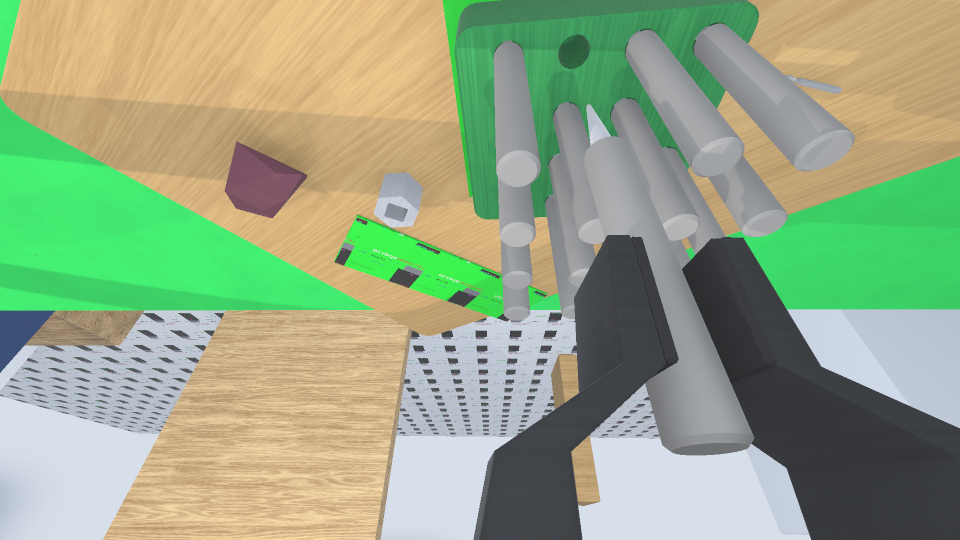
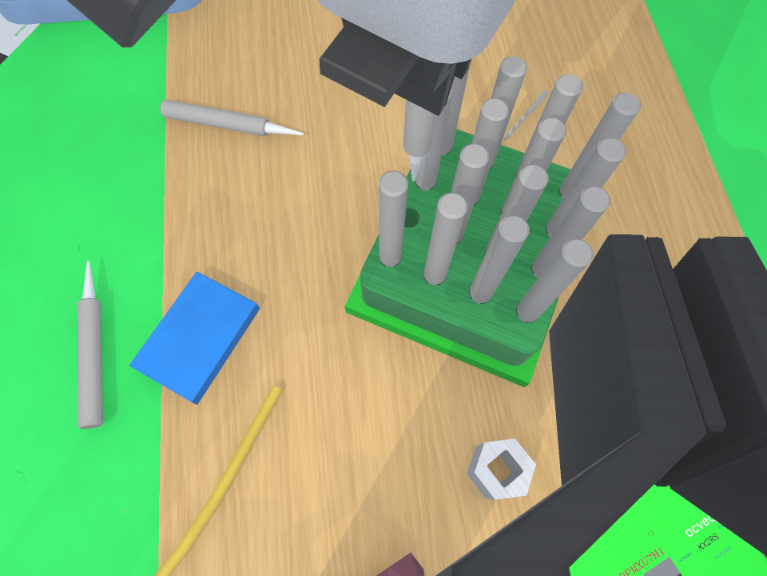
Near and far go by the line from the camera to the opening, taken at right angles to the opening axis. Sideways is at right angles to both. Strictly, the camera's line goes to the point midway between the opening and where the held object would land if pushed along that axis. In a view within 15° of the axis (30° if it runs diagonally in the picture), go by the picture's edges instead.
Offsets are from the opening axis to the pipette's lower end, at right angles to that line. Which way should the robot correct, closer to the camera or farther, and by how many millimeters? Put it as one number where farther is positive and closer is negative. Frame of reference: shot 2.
+1.5 mm
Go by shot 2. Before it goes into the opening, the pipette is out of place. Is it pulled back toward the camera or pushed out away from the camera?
Pulled back
